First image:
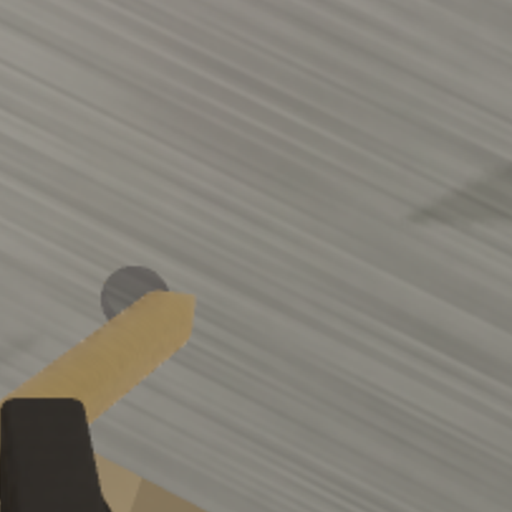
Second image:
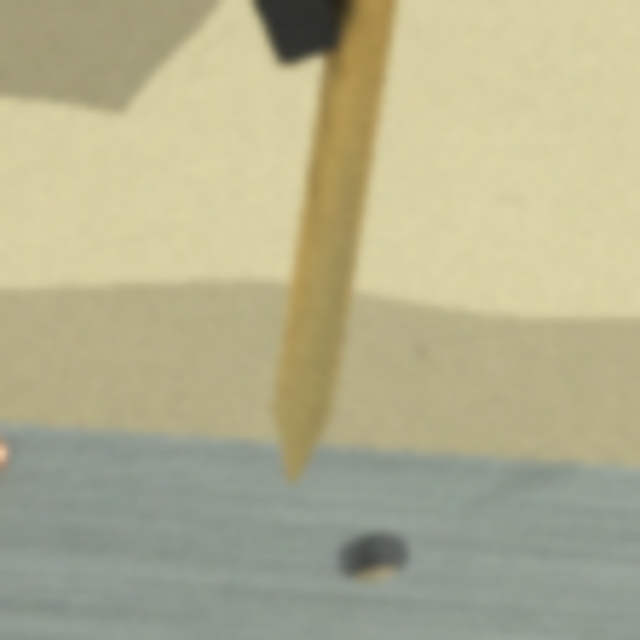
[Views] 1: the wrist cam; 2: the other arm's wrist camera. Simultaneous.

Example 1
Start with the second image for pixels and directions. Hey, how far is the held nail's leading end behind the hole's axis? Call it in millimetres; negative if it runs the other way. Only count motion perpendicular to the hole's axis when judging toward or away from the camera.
-4
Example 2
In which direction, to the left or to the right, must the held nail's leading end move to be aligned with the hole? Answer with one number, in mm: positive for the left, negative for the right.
-5
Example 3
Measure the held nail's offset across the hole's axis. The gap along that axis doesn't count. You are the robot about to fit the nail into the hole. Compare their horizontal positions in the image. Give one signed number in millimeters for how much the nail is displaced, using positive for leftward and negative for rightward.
+5 mm
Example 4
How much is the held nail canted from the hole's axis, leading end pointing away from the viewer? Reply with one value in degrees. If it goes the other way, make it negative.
-1
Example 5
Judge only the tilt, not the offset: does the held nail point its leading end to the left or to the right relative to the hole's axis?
left
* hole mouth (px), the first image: [135, 300]
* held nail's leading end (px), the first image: [191, 298]
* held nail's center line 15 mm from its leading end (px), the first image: [126, 349]
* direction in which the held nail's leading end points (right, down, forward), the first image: [0.44, -0.08, 0.89]
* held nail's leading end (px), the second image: [291, 482]
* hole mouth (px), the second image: [372, 557]
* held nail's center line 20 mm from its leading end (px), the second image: [324, 268]
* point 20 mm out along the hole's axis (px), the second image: [341, 360]
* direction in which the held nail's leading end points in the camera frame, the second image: [-0.23, 0.85, 0.48]
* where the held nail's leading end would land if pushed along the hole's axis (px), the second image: [312, 599]
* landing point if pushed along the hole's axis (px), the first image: [199, 261]
